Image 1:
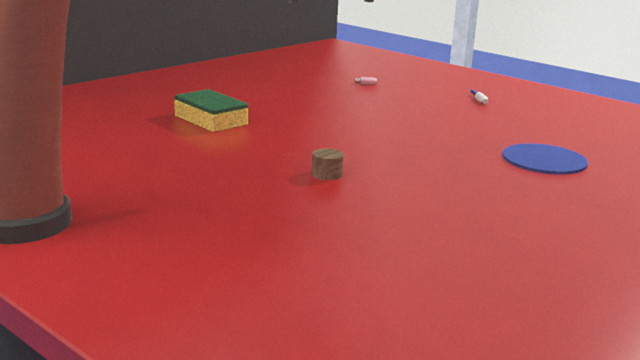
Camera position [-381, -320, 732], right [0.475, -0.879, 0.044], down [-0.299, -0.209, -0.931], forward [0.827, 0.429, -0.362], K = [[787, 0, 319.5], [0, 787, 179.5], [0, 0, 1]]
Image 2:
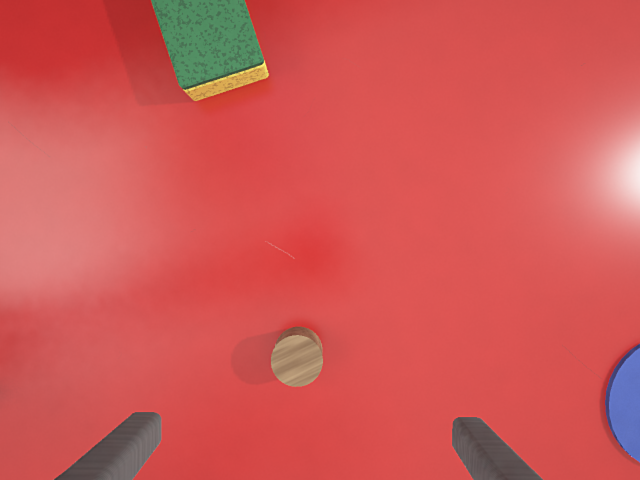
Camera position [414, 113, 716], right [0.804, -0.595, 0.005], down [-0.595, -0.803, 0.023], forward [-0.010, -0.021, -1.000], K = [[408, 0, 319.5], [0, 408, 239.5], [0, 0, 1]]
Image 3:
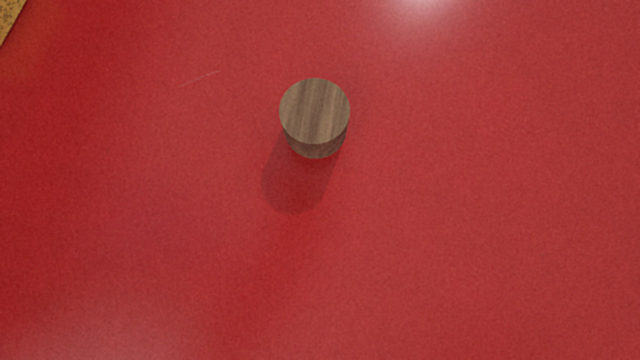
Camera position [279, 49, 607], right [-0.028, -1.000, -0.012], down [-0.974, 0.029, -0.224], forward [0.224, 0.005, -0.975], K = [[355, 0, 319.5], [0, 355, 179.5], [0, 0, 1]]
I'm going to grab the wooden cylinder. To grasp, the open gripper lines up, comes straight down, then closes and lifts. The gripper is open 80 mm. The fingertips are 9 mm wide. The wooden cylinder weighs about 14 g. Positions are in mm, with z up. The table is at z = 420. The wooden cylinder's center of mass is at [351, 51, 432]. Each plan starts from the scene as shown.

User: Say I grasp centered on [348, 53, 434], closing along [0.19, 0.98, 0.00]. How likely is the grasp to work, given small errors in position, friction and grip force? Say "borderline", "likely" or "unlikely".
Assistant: likely

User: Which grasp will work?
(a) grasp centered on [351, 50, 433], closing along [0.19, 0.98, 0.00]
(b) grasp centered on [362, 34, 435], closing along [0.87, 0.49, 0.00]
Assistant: (a)

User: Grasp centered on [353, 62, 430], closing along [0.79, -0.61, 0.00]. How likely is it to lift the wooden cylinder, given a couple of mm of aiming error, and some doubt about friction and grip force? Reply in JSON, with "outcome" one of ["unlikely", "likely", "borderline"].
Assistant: {"outcome": "borderline"}

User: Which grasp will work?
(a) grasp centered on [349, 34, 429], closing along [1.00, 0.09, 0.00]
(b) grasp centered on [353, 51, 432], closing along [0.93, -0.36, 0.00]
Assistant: (b)

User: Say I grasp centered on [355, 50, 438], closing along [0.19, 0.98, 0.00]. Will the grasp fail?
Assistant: No.

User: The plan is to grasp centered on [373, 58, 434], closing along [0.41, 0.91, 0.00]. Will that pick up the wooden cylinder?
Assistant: No

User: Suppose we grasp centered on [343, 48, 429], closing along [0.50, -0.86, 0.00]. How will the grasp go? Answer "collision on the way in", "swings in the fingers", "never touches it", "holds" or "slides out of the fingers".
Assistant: holds

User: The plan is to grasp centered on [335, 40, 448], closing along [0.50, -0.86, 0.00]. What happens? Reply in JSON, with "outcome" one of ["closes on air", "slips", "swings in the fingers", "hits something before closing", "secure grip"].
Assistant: {"outcome": "closes on air"}

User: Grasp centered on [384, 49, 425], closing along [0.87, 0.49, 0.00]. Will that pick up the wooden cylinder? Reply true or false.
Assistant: false

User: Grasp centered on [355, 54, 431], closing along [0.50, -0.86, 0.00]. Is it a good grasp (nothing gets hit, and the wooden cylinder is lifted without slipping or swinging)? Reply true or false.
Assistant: true
